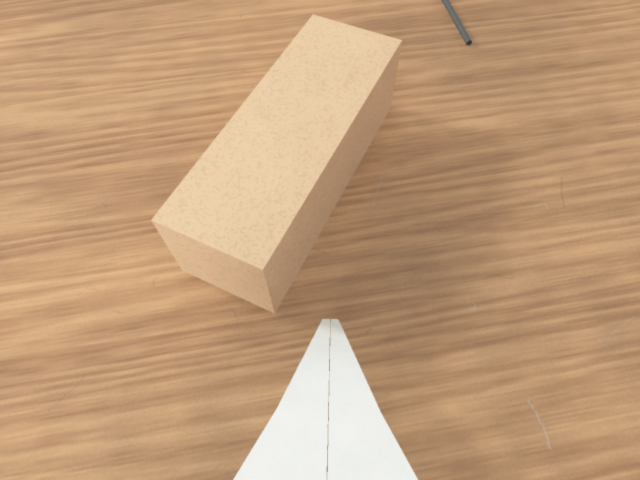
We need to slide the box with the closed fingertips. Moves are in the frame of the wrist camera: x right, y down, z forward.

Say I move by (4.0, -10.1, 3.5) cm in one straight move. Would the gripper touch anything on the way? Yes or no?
No
